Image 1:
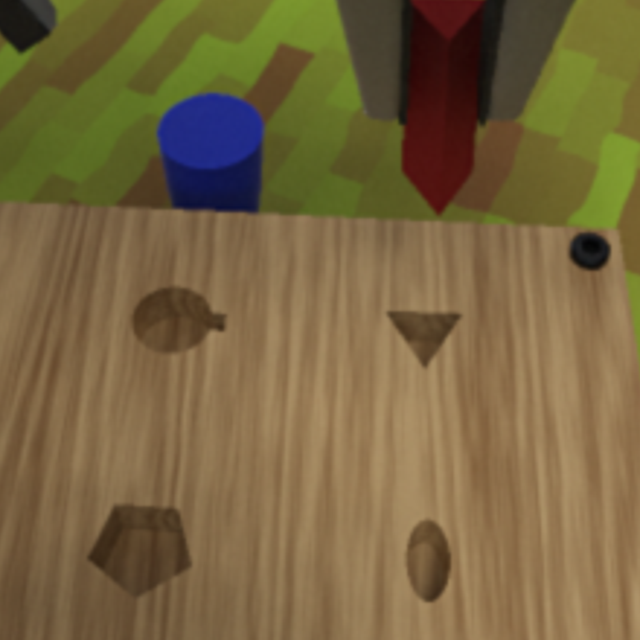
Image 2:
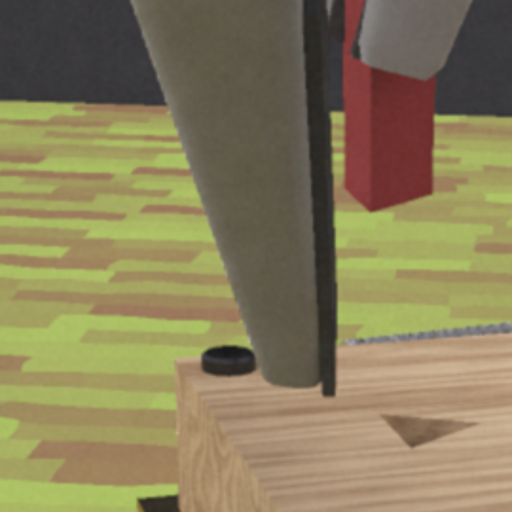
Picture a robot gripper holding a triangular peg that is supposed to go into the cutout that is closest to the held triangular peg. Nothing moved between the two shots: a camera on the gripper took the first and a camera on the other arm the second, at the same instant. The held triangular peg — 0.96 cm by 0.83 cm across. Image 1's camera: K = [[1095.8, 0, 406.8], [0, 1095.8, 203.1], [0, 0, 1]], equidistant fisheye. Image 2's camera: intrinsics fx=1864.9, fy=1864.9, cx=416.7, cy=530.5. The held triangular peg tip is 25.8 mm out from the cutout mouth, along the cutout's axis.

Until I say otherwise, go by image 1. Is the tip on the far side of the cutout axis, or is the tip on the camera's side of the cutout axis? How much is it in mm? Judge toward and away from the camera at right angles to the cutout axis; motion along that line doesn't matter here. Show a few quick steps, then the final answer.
Image 1: tip at (437, 186), cutout at (424, 330)
Image 2: tip at (382, 198), cutout at (423, 428)
Let g be the gap along the axis, d the offset away from image 1's camera, and s the offset to the right in image 1
s ≈ -1.1 mm
In image 1 it looks 19.0 mm out along the axis: 0.58 g + 0.82 d = 19.0
In image 2 it looks 23.6 mm out along the axis: 0.94 g - 0.06 d + 0.33 s = 23.6
Solving: g = 25.8 mm, d = 4.9 mm
Answer: Far side, 4.9 mm
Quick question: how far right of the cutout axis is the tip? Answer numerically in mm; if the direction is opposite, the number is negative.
-1.1
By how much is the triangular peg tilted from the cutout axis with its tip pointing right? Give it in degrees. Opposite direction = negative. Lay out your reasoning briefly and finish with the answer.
Tip at (437, 186)
20 mm back along its center line: (444, 70)
If it were straight, that would be at (453, 73)
The difference has a component of 10.1 px left
At about 8.41 px/mm, that's 10.1 / 8.41 = 1.2 mm
Its upper end leans asin(1.2 / 20) = 3° that way, so its tip points right
Answer: +3
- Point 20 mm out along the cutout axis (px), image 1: (437, 245)
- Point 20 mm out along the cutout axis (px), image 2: (428, 249)
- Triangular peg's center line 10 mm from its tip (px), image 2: (383, 102)
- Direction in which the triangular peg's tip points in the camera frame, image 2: [-0.01, 0.90, 0.44]
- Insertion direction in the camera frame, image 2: [-0.02, 0.92, 0.38]
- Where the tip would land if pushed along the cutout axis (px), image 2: (379, 433)
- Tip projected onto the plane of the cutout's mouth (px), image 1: (421, 302)
